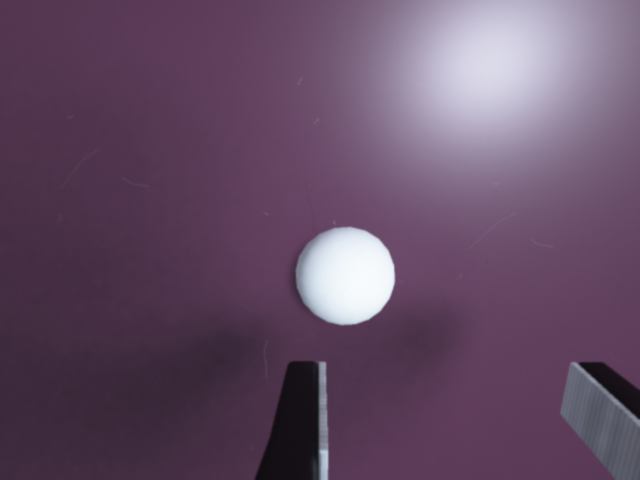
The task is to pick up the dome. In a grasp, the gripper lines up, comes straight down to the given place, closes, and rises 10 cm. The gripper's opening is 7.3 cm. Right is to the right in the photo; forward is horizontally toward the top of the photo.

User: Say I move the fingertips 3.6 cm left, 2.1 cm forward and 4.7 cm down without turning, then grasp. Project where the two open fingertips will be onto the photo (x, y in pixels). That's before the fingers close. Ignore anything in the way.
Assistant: (233, 269) and (414, 270)

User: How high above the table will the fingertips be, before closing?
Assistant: 1.4 cm

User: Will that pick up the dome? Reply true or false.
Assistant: false
